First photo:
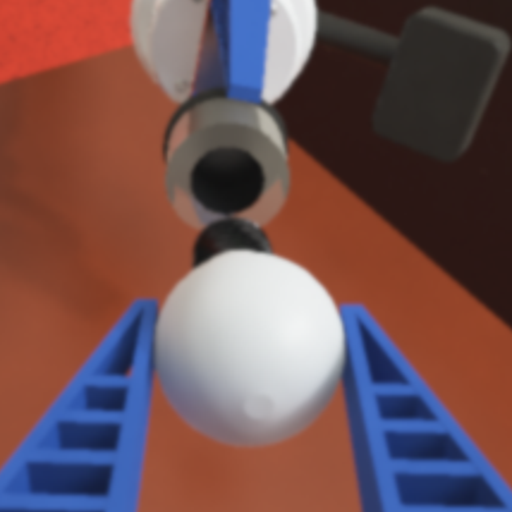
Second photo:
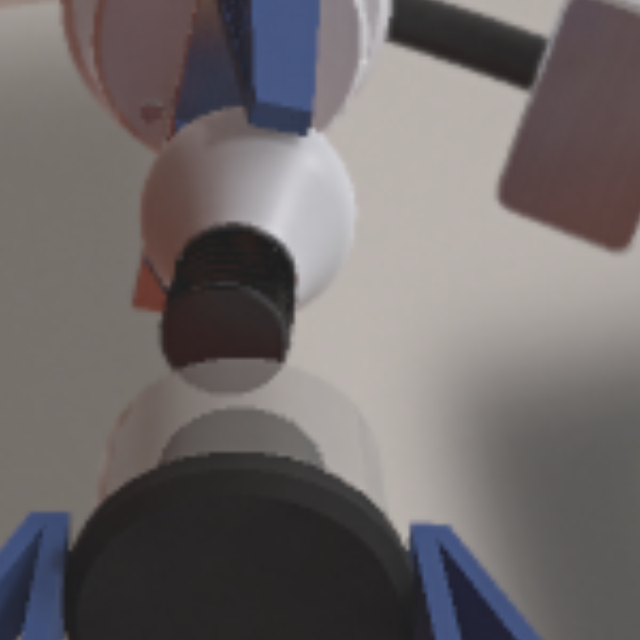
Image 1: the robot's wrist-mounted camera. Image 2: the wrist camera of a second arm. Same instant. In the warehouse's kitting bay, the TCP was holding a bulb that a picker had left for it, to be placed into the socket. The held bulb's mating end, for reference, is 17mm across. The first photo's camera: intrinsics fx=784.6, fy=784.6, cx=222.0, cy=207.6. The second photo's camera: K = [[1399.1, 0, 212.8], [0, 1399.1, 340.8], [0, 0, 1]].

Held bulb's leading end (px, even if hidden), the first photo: (231, 250)
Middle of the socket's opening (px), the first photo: (227, 181)
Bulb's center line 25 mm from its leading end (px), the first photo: (242, 312)
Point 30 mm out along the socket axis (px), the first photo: (231, 242)
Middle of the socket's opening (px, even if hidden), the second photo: (241, 479)
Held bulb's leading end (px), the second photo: (223, 343)
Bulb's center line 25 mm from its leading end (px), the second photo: (240, 251)
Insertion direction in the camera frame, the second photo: [-0.03, 0.48, -0.87]
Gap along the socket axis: 29.0 mm
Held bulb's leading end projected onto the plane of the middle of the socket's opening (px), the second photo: (217, 474)
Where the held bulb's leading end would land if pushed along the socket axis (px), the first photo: (227, 191)
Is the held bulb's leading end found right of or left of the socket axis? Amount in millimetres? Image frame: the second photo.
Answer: 2.6 mm left
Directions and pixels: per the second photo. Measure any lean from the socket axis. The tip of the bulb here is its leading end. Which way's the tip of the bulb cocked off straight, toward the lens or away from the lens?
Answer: Away
